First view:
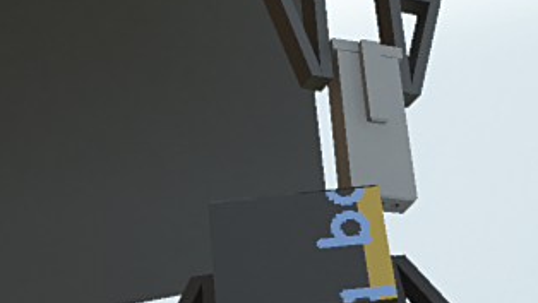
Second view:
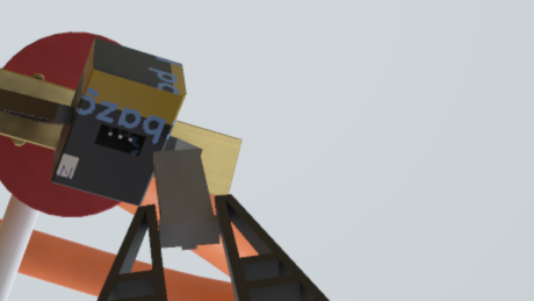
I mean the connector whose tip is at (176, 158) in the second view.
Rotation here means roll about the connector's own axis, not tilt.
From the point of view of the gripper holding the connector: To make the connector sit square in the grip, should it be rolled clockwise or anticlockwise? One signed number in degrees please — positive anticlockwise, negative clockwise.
+4
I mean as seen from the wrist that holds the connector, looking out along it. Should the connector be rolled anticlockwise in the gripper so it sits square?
Yes
